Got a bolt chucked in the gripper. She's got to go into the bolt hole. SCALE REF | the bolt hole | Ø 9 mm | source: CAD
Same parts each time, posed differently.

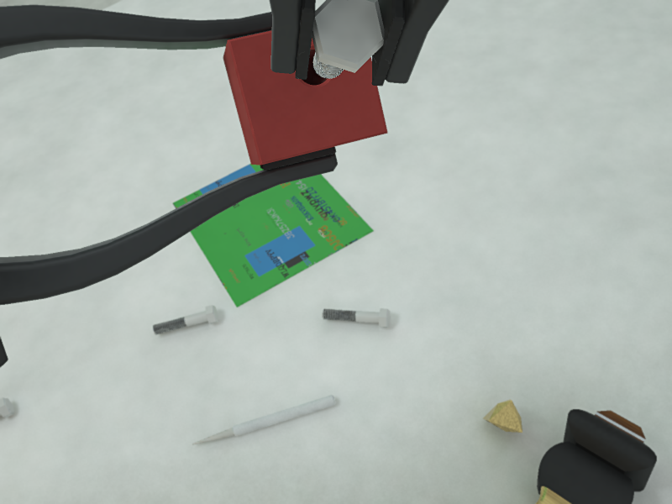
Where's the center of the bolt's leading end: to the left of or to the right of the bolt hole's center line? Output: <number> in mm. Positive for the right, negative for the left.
2
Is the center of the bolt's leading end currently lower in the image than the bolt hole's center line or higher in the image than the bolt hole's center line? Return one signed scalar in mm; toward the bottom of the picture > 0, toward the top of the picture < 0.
0
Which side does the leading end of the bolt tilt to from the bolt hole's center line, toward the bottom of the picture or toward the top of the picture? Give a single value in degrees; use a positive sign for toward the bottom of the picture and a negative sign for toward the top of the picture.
-1
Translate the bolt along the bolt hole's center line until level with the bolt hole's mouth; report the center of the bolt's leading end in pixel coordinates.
(321, 67)
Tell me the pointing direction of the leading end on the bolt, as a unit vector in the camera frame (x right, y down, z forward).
[-0.09, -0.16, 0.98]
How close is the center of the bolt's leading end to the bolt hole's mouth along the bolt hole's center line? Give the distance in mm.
Hard to tell when looking along the axis: probably 4 to 23 mm. A side view would settle it.

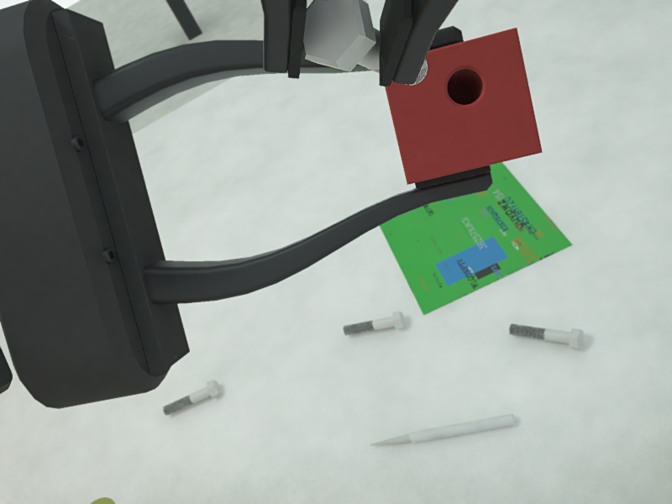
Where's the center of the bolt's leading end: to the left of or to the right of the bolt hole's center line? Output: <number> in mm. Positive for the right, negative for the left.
-13
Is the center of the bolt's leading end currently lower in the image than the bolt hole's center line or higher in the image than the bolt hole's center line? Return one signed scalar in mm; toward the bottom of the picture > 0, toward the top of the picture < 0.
-3
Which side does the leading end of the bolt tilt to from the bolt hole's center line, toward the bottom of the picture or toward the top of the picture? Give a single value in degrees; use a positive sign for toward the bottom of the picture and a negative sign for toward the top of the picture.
2
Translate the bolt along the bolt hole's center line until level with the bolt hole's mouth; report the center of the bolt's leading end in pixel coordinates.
(412, 74)
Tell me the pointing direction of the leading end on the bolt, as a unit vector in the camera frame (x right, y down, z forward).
[0.42, -0.10, 0.90]
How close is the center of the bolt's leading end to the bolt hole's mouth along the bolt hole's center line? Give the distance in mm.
Hard to tell when looking along the axis: probably 5 to 24 mm. A side view would settle it.

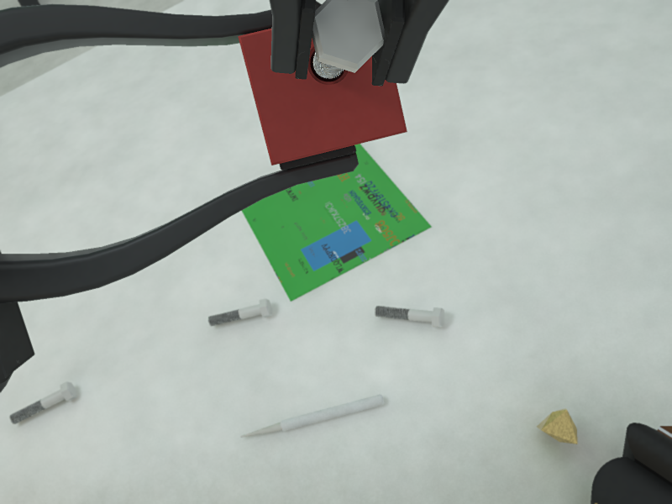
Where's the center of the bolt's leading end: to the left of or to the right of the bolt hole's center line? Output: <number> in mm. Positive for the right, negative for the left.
0
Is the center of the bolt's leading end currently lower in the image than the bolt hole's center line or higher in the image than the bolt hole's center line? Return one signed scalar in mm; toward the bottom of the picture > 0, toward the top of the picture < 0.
0
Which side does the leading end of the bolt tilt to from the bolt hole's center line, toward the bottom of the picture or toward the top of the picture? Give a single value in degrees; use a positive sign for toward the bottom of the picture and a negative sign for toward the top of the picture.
0
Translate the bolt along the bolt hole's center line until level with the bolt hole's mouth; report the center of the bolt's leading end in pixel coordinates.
(328, 62)
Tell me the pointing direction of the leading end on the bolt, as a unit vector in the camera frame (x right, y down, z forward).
[-0.09, -0.16, 0.98]
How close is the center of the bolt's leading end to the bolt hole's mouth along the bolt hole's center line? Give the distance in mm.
Hard to tell when looking along the axis: probably 0 to 14 mm. A side view would settle it.

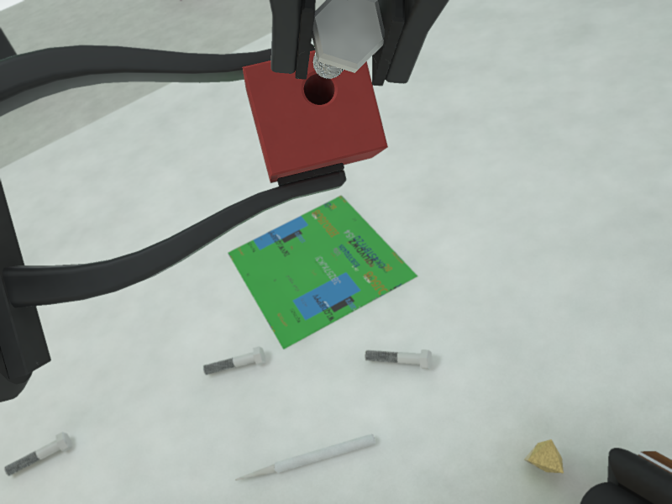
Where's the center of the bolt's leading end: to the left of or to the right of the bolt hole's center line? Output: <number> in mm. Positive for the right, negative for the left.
0
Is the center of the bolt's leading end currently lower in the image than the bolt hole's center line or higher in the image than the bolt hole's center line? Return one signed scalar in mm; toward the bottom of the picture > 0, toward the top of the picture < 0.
0
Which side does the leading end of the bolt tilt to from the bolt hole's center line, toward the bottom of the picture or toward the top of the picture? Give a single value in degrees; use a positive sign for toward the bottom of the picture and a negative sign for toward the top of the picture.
-7
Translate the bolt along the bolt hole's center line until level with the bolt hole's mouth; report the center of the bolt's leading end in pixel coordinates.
(319, 87)
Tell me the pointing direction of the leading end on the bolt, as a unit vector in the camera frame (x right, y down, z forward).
[-0.09, -0.16, 0.98]
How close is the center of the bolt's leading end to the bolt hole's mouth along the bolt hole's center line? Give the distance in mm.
Hard to tell when looking along the axis: probably 24 to 44 mm. A side view would settle it.
